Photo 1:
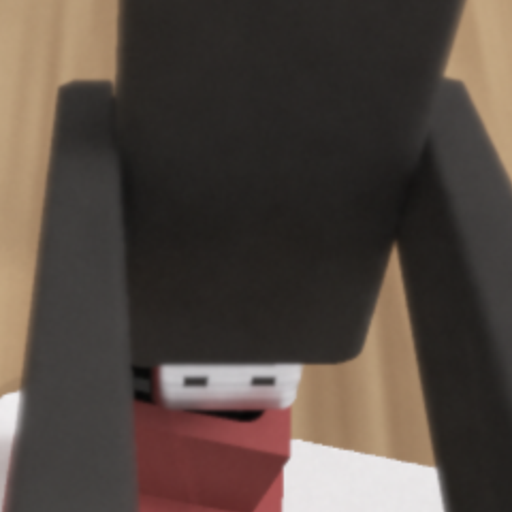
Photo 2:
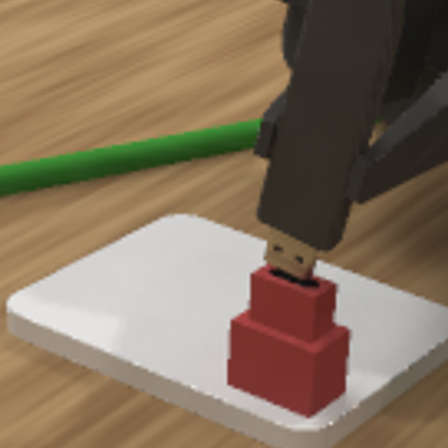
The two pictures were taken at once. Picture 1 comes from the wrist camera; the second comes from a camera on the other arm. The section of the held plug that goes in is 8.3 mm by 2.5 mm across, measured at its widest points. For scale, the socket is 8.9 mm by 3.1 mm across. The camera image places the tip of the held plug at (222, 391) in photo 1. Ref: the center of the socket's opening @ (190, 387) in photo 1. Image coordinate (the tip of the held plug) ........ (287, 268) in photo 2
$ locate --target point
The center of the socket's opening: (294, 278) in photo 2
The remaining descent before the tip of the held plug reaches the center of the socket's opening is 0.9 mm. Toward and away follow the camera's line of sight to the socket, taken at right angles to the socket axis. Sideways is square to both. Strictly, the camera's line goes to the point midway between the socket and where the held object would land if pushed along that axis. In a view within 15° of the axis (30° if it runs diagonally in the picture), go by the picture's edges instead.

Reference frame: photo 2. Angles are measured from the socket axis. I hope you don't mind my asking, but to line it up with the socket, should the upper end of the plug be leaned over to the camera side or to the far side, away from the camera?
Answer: Far side
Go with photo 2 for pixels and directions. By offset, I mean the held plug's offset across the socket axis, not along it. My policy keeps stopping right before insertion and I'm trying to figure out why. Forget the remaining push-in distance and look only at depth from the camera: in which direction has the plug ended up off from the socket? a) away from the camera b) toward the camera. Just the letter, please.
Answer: a
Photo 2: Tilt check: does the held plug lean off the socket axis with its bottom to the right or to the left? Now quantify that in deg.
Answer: Left, 9°
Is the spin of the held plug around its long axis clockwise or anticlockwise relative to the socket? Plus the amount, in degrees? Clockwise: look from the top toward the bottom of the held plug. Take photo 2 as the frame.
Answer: Anticlockwise, 7°
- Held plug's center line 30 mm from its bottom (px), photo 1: (282, 17)
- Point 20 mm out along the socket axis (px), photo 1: (299, 180)
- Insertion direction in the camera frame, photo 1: [-0.17, 0.65, 0.74]
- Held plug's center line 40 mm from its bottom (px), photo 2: (351, 30)
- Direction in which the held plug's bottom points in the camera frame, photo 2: [-0.23, 0.76, 0.61]
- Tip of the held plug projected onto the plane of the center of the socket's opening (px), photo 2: (287, 274)
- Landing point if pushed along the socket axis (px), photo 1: (218, 399)
